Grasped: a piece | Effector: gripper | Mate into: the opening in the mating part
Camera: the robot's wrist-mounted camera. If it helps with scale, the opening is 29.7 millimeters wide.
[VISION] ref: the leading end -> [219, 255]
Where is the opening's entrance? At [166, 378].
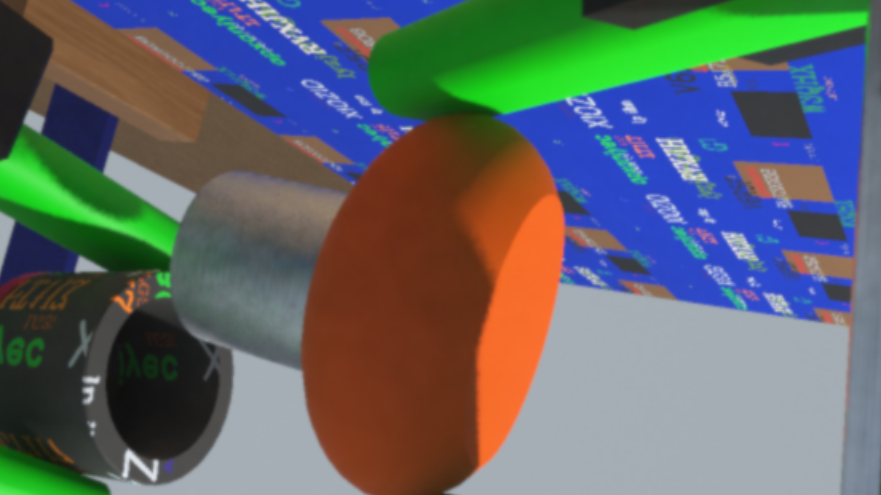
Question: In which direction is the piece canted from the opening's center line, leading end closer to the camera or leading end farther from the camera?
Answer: Closer
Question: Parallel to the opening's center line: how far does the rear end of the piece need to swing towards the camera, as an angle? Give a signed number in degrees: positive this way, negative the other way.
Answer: 8
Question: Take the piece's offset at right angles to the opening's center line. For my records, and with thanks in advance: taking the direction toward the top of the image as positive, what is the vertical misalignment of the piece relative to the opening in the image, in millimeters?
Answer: +21.6 mm
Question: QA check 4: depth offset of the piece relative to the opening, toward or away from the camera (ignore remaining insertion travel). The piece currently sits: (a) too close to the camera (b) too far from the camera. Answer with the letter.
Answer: a
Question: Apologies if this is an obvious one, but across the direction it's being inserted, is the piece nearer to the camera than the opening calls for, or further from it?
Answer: nearer
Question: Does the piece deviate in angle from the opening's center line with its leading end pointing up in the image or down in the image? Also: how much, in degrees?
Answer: 13° up
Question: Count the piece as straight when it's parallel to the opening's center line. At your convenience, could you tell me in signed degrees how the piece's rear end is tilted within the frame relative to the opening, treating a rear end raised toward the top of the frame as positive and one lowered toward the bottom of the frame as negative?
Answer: -13°
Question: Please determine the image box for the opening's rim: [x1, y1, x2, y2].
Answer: [105, 296, 219, 459]
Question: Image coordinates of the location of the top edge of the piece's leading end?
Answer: [237, 174]
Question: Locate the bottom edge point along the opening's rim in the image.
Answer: [165, 460]
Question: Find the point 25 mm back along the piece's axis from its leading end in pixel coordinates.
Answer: [352, 290]
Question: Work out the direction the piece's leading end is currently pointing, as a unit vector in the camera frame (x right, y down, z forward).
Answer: [-0.86, -0.27, 0.43]
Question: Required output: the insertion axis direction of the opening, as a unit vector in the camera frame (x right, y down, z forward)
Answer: [-0.82, -0.05, 0.57]
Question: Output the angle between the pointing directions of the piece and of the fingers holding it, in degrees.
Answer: 34
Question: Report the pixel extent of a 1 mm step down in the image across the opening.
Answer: 5.5
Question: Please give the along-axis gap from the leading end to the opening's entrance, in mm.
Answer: 14.7
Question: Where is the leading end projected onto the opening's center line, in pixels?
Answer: [229, 383]
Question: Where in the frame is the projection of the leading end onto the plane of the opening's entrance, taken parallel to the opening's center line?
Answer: [155, 257]
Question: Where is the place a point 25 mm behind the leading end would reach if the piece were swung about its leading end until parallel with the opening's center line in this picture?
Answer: [346, 252]
